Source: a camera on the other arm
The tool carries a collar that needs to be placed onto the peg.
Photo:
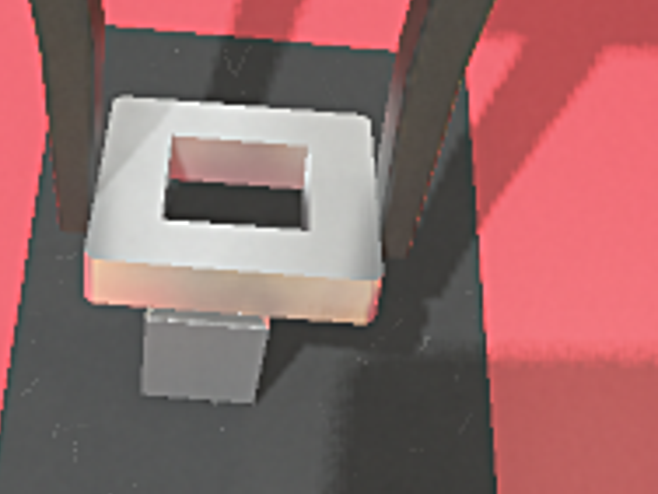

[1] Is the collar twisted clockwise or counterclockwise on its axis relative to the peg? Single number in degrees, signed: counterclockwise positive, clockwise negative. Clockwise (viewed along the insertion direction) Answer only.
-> -1
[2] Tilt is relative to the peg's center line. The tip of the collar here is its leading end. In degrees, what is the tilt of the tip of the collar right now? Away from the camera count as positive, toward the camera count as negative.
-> -17°
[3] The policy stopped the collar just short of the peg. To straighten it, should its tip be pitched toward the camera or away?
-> Its tip should be pitched away from the camera.
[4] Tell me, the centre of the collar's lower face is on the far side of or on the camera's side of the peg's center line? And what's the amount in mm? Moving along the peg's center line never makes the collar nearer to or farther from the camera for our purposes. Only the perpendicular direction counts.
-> 0.5 mm to the far side
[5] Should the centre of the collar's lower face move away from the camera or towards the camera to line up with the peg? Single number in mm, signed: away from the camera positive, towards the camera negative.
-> -0.5
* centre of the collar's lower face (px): [234, 225]
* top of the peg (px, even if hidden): [211, 264]
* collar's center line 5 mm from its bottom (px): [237, 192]
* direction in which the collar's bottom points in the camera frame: [-0.06, 0.78, 0.62]
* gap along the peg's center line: 8.7 mm
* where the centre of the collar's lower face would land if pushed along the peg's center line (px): [228, 263]
